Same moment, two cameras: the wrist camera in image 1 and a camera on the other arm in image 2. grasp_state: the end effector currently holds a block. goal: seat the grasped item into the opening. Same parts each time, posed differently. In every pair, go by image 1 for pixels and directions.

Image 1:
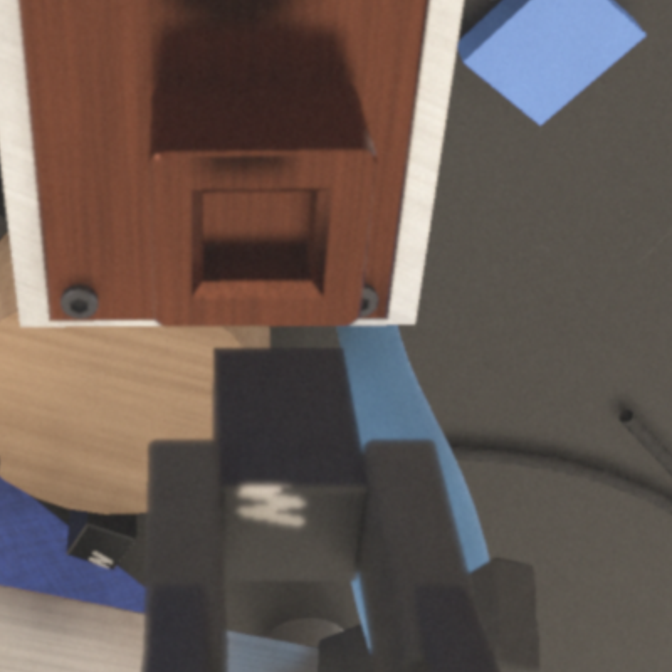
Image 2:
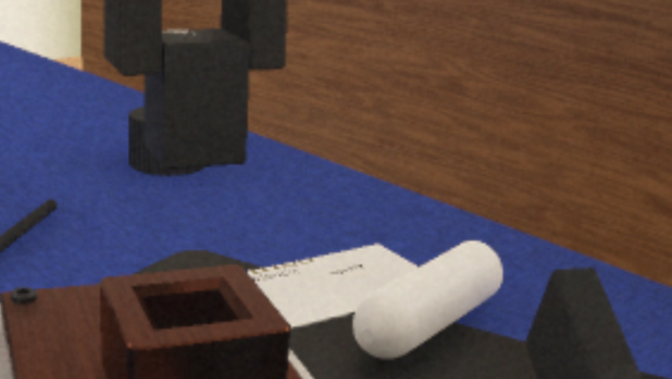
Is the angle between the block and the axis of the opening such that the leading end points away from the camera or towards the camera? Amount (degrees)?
0°
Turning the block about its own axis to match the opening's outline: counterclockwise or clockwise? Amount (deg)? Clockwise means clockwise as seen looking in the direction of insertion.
0°
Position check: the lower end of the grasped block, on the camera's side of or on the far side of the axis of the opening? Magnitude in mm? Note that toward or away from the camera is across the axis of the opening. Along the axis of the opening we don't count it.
0.0 mm
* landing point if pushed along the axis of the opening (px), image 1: (259, 245)

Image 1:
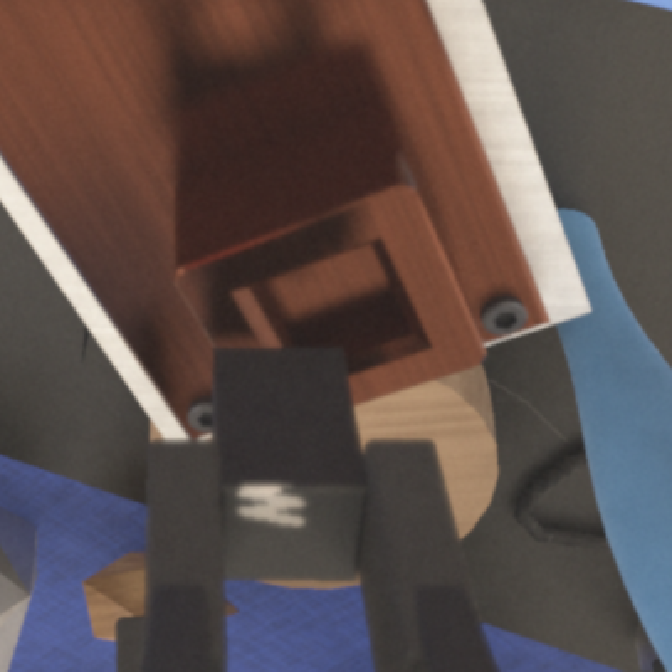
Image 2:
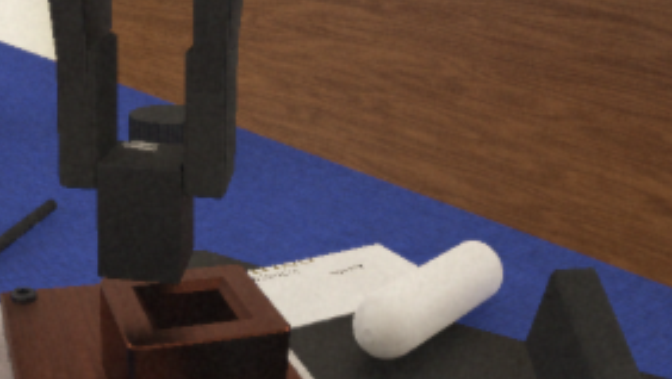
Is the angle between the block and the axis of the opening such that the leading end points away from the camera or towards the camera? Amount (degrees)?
0°
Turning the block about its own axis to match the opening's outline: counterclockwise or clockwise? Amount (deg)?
25° counterclockwise
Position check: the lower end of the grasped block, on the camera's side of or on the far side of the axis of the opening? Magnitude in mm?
2.4 mm to the far side
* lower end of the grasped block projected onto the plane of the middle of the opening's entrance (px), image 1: (269, 343)

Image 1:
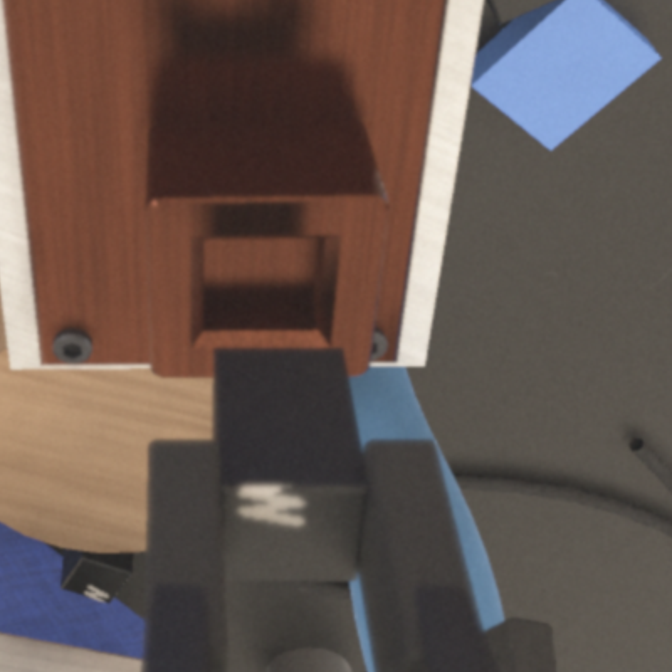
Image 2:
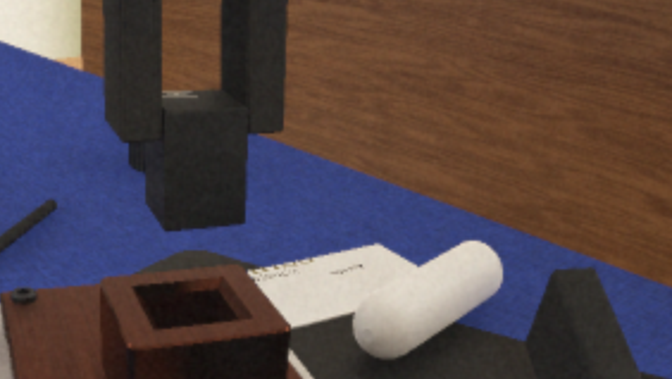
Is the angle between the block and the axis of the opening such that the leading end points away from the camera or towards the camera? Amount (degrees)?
0°
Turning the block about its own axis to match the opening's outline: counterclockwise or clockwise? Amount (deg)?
0°
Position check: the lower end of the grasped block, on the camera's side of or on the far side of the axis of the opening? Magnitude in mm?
0.3 mm to the far side
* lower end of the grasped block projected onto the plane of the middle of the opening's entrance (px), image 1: (264, 296)
